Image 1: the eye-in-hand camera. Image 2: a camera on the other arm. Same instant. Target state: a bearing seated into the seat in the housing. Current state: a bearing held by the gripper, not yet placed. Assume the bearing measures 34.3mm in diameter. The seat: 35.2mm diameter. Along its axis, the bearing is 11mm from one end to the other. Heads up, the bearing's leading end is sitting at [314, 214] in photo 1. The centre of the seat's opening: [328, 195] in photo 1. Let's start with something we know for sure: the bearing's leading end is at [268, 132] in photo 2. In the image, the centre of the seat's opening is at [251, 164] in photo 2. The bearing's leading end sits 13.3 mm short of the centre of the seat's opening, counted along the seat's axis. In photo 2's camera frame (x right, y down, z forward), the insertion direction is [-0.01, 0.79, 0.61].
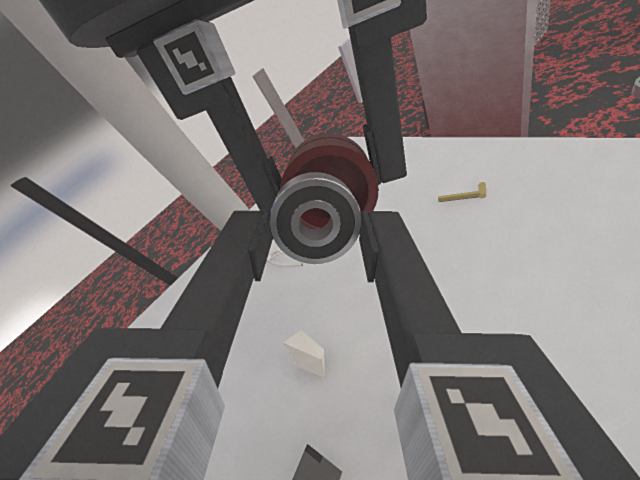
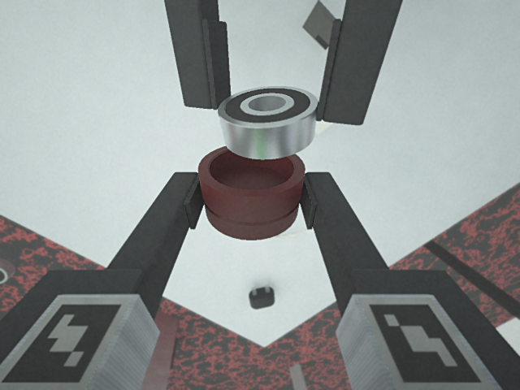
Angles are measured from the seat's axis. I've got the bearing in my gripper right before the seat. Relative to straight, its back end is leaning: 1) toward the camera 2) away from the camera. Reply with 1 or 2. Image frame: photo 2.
1
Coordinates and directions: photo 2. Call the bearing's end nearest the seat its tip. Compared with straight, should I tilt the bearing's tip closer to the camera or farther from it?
Closer to the camera.
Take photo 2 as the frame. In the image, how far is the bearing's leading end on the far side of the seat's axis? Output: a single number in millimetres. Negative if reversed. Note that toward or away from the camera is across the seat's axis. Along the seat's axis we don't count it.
0.5
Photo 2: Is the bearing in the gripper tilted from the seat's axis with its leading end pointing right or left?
right
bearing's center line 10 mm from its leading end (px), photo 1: [315, 223]
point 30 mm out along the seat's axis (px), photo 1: [330, 231]
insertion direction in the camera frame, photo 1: [0.02, -0.56, 0.83]
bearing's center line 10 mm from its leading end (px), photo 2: [267, 106]
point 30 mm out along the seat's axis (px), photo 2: [251, 83]
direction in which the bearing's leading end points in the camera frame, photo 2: [0.09, 0.70, 0.70]
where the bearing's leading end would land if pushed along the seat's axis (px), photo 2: [267, 163]
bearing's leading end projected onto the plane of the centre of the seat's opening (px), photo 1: [315, 200]
